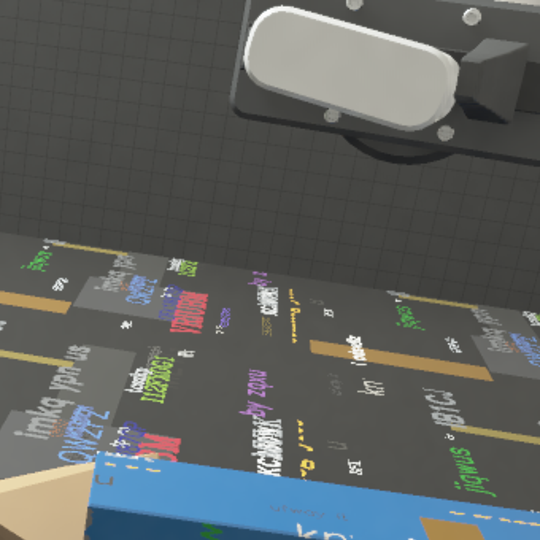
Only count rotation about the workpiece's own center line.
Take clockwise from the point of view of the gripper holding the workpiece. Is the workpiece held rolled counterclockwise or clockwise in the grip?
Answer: counterclockwise
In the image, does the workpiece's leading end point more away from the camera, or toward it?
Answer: toward
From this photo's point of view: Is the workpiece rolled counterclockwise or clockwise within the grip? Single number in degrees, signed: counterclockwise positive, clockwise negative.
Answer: -8
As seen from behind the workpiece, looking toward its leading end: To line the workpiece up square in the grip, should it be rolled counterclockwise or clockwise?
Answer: clockwise
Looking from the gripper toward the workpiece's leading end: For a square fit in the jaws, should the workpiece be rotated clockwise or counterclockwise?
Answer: clockwise
